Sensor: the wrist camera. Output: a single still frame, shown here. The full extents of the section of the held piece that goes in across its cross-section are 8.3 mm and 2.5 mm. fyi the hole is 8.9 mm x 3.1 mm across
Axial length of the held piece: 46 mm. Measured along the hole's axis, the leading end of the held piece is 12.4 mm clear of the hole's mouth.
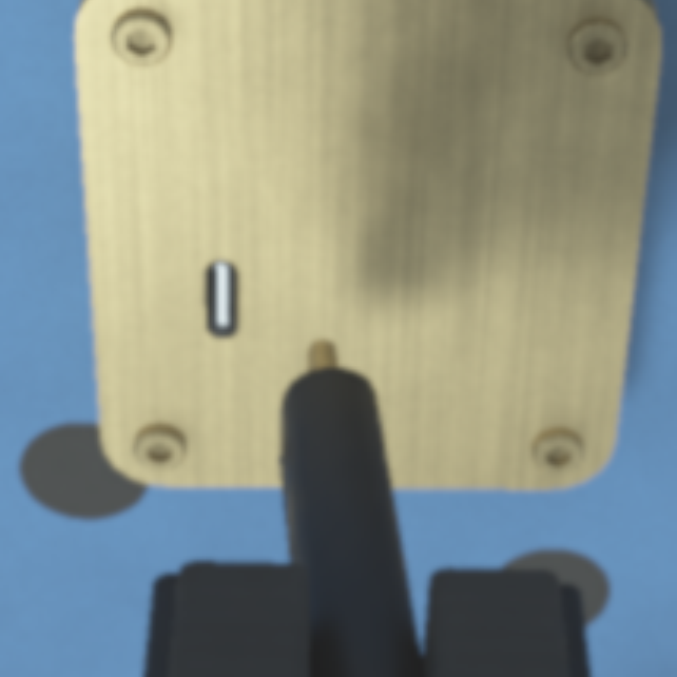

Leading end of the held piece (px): (320,377)
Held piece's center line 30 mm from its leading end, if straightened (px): (316,636)
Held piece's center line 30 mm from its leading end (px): (354,620)
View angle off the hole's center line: 37.3°
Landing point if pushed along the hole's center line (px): (322,289)

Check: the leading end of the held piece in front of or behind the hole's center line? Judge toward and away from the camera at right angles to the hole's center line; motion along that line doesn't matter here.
In front

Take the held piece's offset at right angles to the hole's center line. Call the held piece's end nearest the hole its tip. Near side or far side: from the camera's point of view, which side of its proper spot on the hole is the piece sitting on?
Near side

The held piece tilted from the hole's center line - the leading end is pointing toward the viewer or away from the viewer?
Away

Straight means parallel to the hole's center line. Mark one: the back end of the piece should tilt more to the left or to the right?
left
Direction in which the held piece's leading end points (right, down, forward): [-0.13, -0.54, 0.83]

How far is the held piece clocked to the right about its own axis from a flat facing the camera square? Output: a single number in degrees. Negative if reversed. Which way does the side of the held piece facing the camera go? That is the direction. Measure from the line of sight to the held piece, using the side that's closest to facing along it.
8.3
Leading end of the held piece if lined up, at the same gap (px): (214,389)

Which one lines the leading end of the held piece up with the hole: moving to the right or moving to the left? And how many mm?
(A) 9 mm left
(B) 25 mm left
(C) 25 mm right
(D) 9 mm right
A

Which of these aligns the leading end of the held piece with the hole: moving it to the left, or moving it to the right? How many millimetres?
Left, 9 mm
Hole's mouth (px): (221,300)
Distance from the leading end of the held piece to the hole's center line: 9 mm
